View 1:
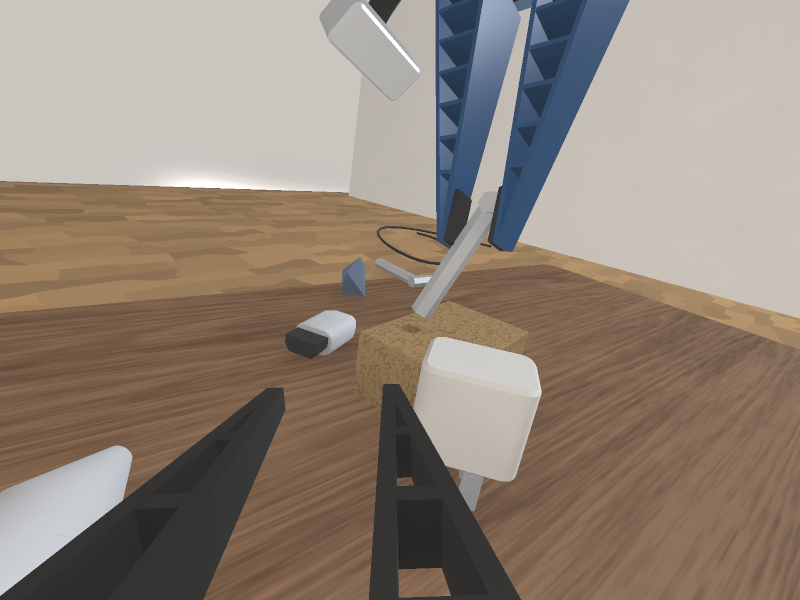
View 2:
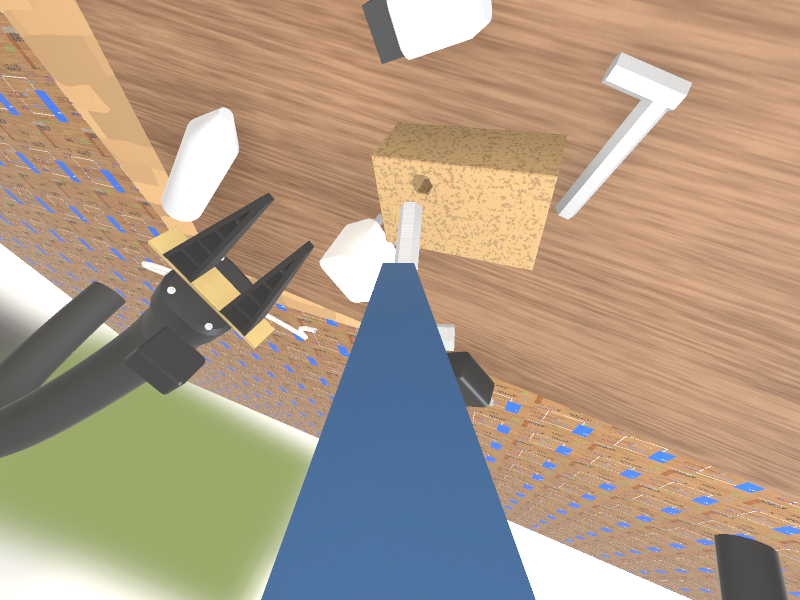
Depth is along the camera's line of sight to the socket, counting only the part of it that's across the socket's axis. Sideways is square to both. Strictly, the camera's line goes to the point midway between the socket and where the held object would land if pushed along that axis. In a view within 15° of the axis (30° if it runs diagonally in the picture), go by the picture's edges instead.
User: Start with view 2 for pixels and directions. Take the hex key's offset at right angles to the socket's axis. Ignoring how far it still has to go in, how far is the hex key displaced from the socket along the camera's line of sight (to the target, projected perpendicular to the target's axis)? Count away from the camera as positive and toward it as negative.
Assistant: +4.5 mm
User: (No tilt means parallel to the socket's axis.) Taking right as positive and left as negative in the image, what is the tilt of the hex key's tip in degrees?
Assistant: -21°
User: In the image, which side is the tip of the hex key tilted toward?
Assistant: Left
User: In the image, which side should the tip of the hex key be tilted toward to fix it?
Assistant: Right
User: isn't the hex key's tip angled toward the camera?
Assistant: yes
